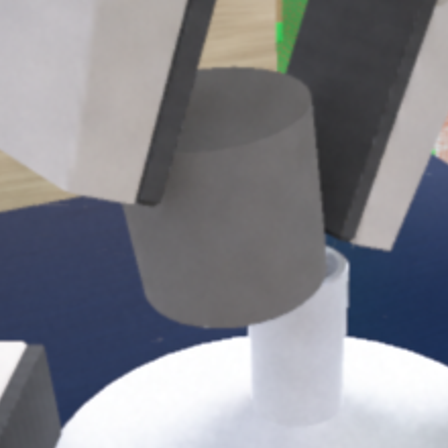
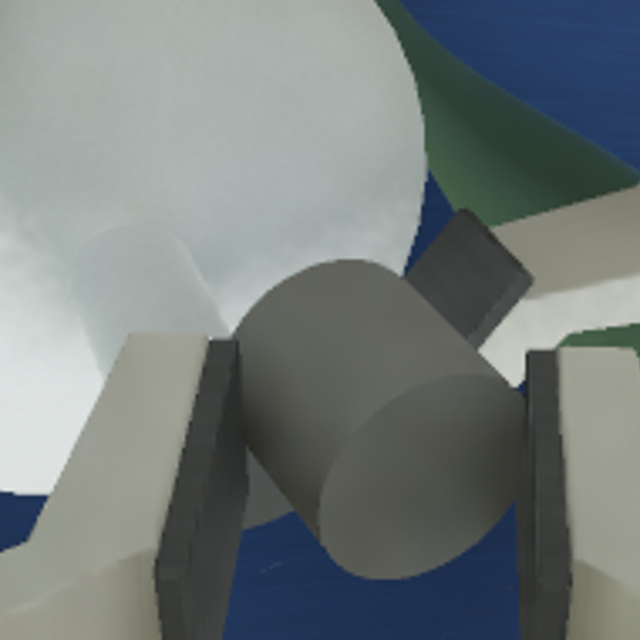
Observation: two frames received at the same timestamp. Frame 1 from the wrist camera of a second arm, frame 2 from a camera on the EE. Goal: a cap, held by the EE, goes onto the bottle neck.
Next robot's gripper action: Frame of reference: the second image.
Tilt the cap's tail end 8° to the left and 2° toward the viewer, pivoting on its leading end. Shift the cap 10.1 mm to the left. Then push it straight on.
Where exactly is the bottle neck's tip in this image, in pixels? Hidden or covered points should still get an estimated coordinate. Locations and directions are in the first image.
(297,263)
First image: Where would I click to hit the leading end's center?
(236,276)
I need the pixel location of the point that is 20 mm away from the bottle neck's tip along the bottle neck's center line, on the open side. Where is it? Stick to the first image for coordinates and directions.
(297,55)
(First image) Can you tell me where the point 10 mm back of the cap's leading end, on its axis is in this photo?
(219,174)
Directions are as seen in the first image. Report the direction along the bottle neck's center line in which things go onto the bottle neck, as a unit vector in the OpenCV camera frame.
[-0.04, 0.81, 0.58]
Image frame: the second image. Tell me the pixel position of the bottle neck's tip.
(185,396)
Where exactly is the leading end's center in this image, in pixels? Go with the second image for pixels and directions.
(322,357)
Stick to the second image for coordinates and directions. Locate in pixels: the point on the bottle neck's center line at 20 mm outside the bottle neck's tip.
(266,572)
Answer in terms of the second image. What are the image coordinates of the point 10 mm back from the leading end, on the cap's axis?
(388,432)
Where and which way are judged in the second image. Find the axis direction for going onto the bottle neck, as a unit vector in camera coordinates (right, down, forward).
[-0.41, -0.59, 0.70]
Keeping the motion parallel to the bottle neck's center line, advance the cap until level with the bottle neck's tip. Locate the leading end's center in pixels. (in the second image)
(309,336)
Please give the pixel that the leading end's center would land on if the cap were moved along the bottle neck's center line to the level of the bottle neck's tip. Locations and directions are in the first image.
(237,303)
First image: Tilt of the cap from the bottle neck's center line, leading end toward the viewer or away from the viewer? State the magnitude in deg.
5° away
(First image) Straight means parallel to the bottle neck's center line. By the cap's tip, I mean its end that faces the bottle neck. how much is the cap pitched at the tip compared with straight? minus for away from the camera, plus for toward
-5°
